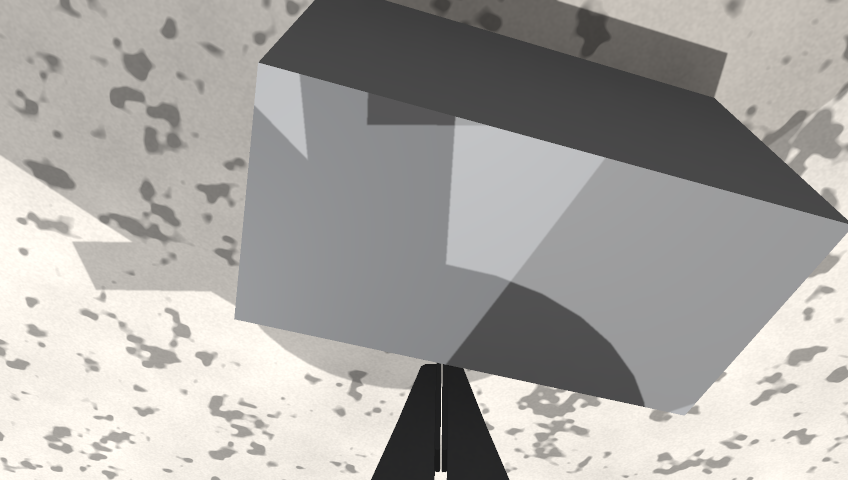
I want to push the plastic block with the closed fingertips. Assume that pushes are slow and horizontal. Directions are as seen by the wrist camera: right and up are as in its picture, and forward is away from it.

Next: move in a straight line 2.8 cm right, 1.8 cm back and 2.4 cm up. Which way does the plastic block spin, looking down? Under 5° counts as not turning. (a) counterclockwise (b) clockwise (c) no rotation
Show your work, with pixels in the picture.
The push goes from (441, 374) to (621, 251).
In the picture, it goes mostly right.
The center of mass is at (503, 195). Projected to the push's height, it's at (506, 213).
The push's line passes below the center of mass.
Pushing right, below the center of mass, turns it counterclockwise.
Answer: a

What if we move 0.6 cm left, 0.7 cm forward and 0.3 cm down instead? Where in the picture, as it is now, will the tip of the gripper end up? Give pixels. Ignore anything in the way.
(411, 380)

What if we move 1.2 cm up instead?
(441, 309)
